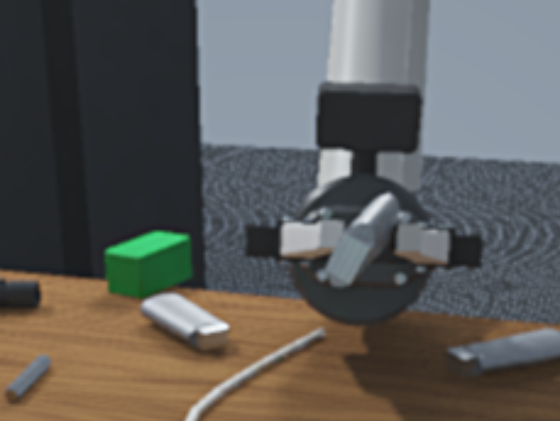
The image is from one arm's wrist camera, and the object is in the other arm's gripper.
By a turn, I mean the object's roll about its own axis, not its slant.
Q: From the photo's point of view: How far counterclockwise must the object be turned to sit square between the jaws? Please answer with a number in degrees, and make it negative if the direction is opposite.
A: 25.5
